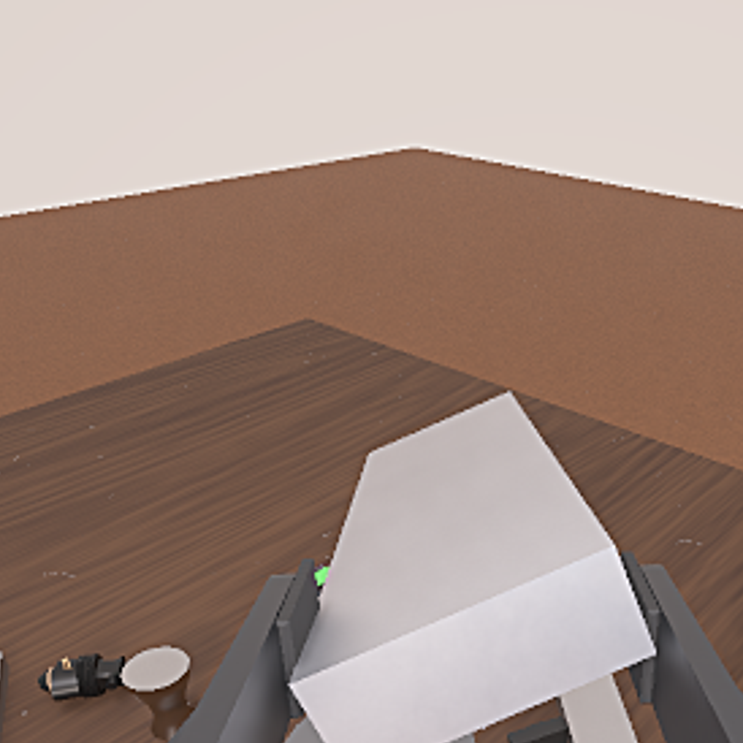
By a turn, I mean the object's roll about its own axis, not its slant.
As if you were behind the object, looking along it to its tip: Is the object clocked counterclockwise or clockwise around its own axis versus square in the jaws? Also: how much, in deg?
22.5° counterclockwise
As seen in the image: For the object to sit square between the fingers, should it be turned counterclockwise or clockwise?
clockwise
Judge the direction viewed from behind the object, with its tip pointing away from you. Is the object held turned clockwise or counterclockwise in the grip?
counterclockwise
